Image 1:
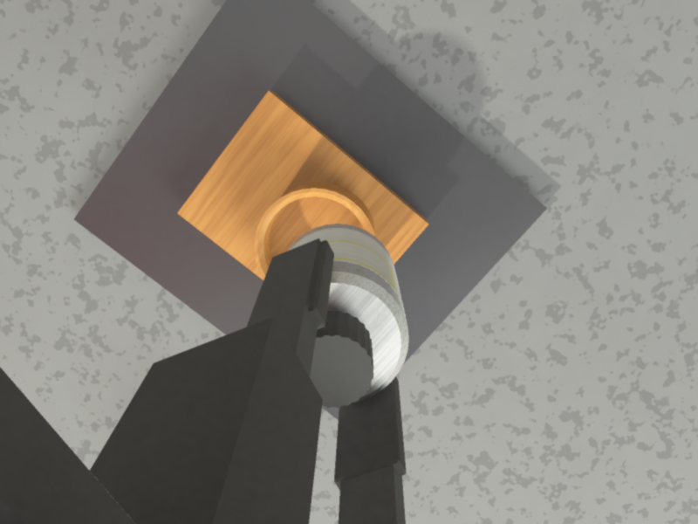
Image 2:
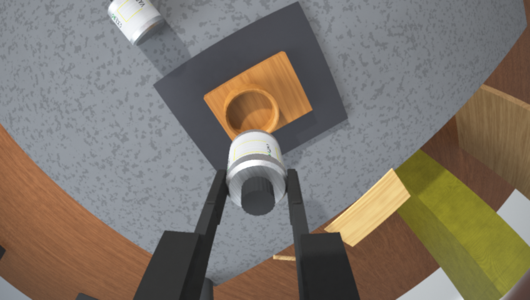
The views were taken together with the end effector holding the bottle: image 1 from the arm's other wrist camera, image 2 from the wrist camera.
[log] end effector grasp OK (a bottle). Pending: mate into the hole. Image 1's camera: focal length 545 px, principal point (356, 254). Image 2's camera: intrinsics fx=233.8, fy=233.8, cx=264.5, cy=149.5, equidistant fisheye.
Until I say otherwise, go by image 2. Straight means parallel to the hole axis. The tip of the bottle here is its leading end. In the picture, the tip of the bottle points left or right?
right
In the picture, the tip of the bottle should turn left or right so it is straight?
left
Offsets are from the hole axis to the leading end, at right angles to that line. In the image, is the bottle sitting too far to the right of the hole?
No
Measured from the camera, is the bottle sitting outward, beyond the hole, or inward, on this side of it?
Outward
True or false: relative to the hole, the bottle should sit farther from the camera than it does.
False
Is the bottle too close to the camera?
No.
